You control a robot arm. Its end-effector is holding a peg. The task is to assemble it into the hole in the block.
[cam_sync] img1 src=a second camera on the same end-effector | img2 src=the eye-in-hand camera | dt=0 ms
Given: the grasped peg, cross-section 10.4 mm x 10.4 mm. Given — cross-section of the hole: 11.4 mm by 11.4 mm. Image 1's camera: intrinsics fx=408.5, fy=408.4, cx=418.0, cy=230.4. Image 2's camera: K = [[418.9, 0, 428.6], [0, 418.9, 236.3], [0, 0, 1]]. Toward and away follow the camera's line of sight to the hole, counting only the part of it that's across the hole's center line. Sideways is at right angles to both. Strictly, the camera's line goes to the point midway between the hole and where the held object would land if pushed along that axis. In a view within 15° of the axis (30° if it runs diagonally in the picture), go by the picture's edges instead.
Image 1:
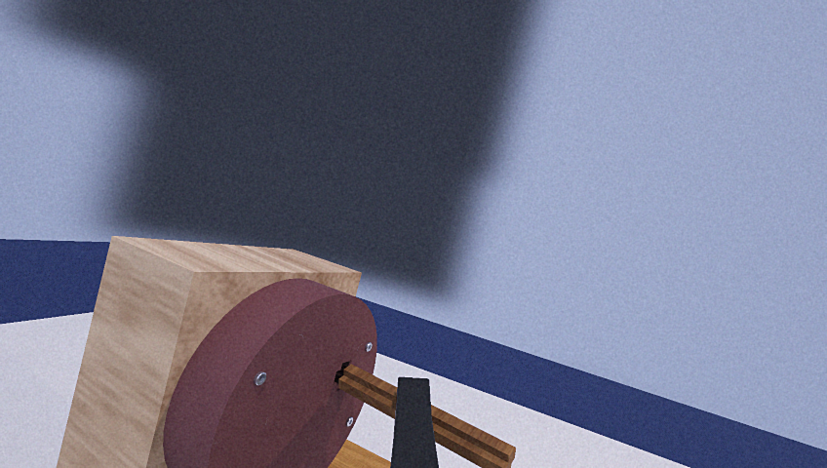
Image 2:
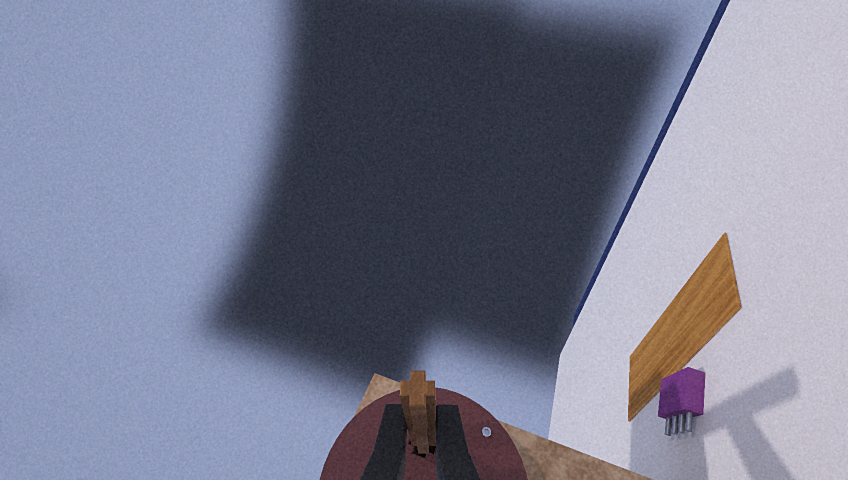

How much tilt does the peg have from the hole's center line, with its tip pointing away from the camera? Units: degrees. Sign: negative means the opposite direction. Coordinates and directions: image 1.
4
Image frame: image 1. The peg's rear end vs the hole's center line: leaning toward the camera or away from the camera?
Toward
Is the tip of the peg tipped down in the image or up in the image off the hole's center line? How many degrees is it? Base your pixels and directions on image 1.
Up, 1°
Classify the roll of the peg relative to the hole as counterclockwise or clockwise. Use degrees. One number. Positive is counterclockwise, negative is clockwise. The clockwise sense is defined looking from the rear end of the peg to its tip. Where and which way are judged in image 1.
20
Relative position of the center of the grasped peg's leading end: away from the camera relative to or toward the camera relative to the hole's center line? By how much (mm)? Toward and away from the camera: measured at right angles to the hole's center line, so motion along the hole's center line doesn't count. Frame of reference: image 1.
Away, 0.3 mm
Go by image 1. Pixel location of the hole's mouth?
(343, 375)
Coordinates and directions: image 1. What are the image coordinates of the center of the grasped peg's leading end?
(346, 376)
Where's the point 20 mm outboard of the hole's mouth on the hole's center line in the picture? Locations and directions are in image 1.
(382, 394)
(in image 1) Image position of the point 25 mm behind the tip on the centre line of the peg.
(394, 402)
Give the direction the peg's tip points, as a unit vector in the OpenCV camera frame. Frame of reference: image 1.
[-0.83, -0.21, 0.51]
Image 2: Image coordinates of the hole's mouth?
(423, 442)
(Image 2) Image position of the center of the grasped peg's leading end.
(423, 440)
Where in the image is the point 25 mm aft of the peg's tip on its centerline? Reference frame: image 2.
(422, 426)
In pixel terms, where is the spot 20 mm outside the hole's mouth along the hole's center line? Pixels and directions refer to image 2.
(424, 427)
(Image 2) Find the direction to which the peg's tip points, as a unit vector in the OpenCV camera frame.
[0.02, 0.60, 0.80]
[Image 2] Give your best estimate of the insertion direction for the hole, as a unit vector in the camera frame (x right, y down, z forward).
[-0.02, 0.65, 0.76]
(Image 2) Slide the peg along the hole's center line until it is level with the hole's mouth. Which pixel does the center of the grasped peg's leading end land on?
(423, 441)
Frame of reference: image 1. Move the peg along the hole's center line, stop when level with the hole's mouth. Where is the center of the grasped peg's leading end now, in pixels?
(344, 375)
